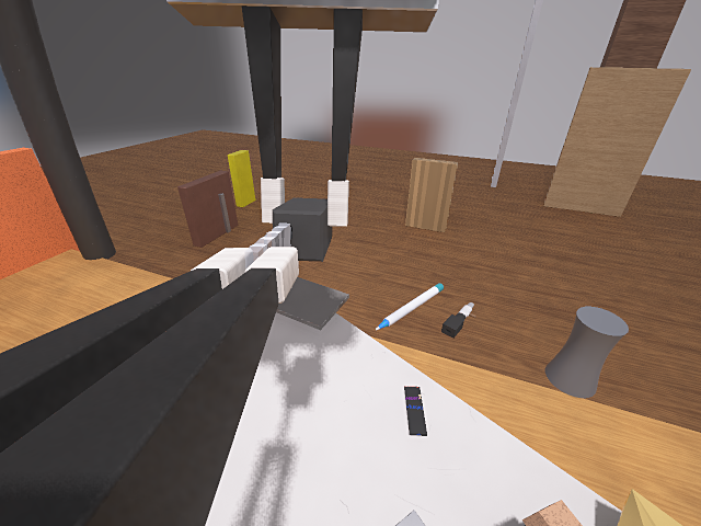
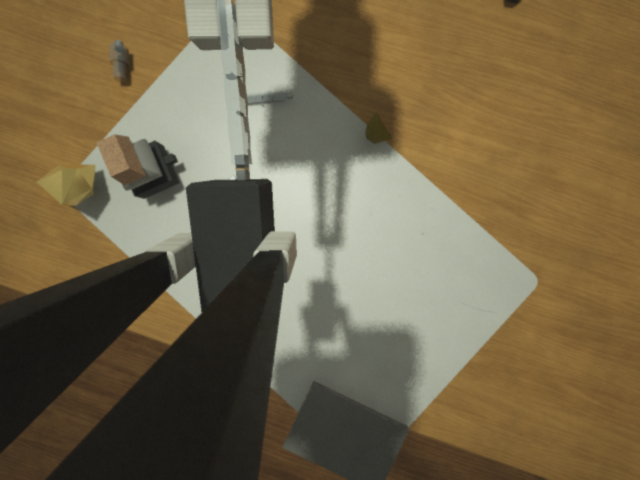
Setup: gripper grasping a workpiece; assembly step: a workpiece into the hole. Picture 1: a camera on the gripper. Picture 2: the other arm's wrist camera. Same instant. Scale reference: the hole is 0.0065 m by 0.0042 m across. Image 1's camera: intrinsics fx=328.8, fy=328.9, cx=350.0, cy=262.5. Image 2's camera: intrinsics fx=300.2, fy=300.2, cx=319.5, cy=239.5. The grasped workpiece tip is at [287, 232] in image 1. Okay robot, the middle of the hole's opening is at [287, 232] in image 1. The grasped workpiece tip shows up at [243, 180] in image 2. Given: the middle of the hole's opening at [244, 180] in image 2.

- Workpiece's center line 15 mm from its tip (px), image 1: [279, 240]
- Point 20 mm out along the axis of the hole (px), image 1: [276, 243]
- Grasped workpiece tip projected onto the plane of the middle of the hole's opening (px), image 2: [243, 180]
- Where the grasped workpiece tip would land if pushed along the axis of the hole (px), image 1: [287, 232]
